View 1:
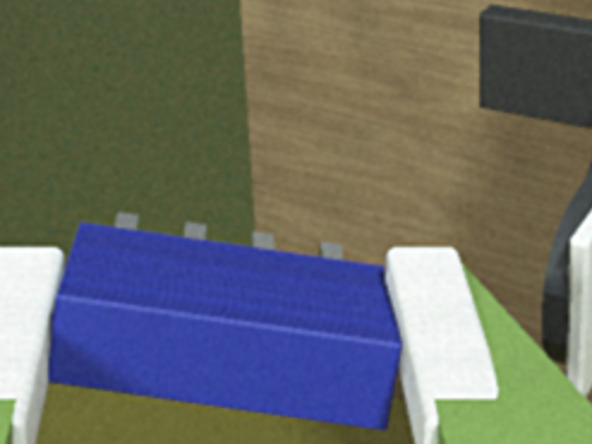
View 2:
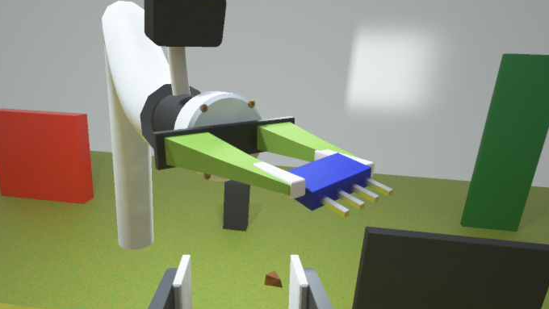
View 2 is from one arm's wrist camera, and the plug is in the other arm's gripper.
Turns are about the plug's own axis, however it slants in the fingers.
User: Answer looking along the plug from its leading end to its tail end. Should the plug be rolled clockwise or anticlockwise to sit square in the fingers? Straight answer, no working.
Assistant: clockwise
